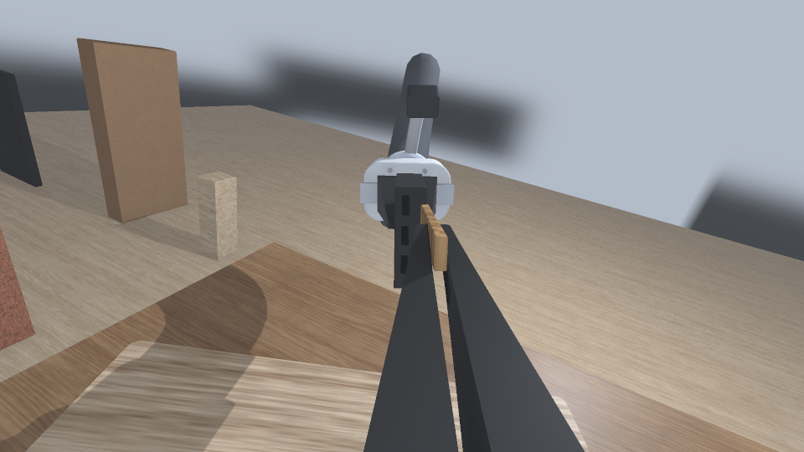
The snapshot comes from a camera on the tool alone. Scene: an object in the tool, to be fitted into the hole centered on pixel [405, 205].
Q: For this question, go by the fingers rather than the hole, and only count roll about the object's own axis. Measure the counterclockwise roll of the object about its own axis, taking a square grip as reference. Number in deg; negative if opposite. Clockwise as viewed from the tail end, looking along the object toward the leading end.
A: 0

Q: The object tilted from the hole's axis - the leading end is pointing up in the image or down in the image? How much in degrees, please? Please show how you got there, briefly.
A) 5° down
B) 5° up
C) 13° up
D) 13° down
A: Leading end at (424, 214)
50 mm back along its center line: (431, 232)
If it were straight, that would be at (431, 243)
The difference has a component of 10.5 px up in the image
At about 2.24 px/mm, that's 10.5 / 2.24 = 4.7 mm
Its tail end leans asin(4.7 / 50) = 5° that way, so its leading end points down in the image
So: A

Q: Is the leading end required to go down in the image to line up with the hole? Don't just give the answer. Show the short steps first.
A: Leading end at (424, 214), hole at (405, 205)
Gap along the axis ≈ 10.0 mm
Pushed straight in, it lands at (423, 210)
Its miss has a component of 5.4 px down in the image
Scale that way ≈ 1.65 px/mm
Offset = 5.4 / 1.65 = 3.3 mm
So: no

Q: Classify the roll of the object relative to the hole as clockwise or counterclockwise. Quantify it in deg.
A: 0°

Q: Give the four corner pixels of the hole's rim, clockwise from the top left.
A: (401, 195), (410, 195), (409, 215), (401, 215)

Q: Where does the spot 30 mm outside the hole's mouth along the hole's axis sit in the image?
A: (406, 218)

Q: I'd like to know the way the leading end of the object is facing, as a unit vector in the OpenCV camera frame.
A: [0.00, -0.18, 0.98]

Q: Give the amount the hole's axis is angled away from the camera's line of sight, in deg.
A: 13
